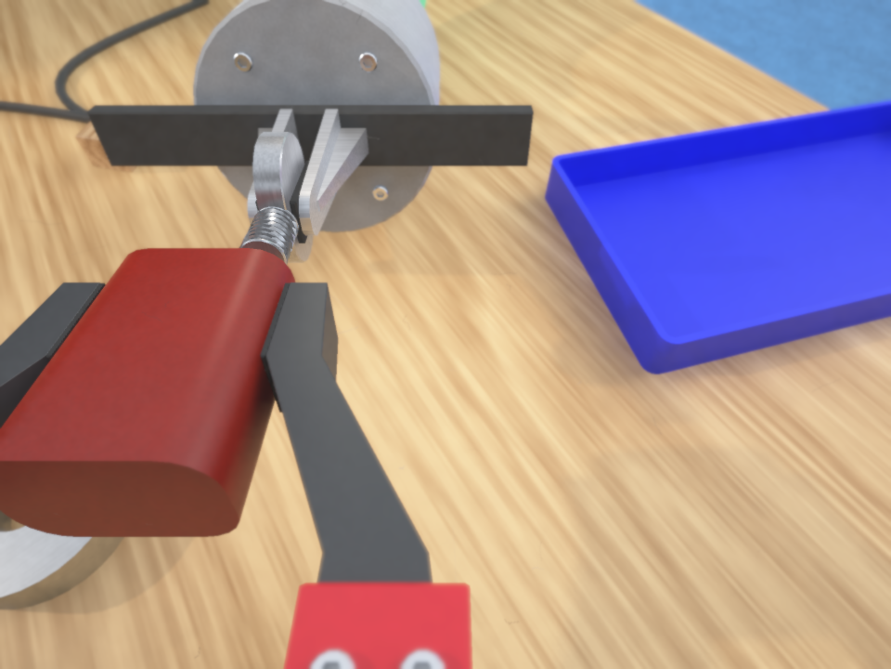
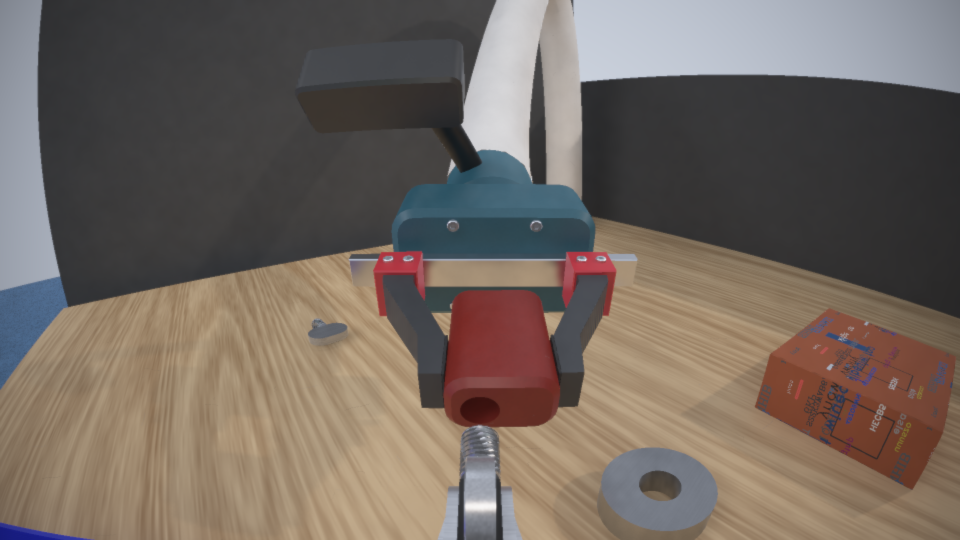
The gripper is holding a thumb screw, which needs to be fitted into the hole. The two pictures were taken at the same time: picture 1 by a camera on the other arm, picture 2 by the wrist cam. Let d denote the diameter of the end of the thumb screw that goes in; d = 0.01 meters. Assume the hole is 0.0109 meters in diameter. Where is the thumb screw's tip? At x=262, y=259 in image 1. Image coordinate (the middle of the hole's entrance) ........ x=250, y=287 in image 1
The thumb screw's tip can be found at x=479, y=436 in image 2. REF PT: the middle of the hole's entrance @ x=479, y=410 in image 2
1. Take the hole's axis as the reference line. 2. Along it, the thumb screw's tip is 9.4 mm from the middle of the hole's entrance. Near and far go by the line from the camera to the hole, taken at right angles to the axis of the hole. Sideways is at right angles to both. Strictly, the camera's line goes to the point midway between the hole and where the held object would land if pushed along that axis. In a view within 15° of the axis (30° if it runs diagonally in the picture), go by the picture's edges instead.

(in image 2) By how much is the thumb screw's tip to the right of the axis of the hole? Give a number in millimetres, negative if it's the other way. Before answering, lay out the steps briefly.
Tip at x=479, y=436, hole at x=479, y=410
Gap along the axis ≈ 9.4 mm
Pushed straight in, it lands at x=479, y=410
Its miss has a component of 0.0 px left
Scale that way ≈ 3.68 px/mm
Offset = 0.0 / 3.68 = 0.0 mm
Answer: 0.0
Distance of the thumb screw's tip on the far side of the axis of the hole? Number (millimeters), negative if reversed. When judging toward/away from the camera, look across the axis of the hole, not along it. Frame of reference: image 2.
0.0
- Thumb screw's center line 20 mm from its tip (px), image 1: x=283, y=208
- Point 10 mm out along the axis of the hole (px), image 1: x=262, y=257
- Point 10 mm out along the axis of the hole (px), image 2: x=479, y=438
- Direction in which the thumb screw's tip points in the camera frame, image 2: [0.00, -0.48, 0.88]
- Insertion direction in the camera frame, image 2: [0.00, -0.48, 0.88]
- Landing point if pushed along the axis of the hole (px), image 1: x=250, y=287
